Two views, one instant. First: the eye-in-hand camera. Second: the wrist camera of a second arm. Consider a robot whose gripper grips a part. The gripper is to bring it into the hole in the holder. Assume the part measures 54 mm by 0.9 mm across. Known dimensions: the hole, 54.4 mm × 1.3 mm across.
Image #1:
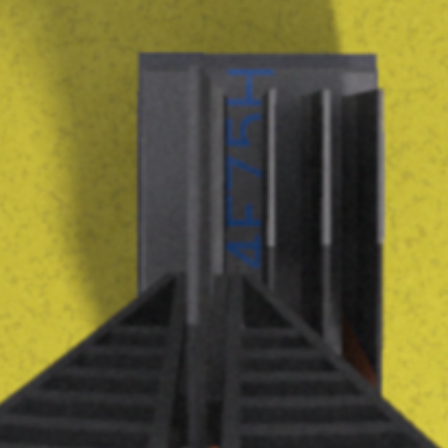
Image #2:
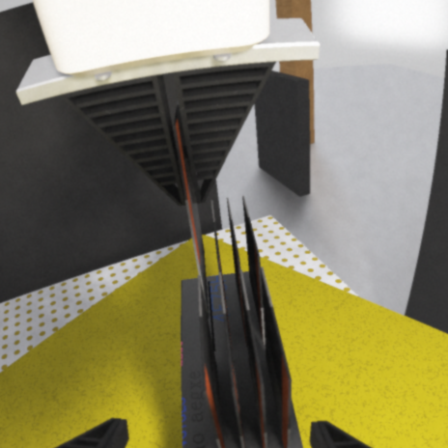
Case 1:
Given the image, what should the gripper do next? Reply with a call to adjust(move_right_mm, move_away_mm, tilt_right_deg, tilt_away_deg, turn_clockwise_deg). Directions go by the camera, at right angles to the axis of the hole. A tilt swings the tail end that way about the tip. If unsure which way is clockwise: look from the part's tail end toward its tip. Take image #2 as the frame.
adjust(0.0, -0.1, 0, 0, 0)
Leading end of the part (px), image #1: [220, 244]
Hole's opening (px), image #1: [223, 231]
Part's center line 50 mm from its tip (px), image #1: [209, 295]
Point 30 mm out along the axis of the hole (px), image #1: [219, 252]
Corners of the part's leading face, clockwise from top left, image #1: [218, 100], [223, 100], [223, 383], [218, 383]
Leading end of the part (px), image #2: [205, 281]
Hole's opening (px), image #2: [211, 313]
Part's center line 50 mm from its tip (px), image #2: [190, 189]
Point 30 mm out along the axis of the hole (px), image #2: [203, 267]
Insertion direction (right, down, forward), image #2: [0.08, 0.79, 0.61]
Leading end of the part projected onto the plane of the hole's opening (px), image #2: [211, 313]
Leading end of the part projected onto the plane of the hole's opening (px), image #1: [223, 230]
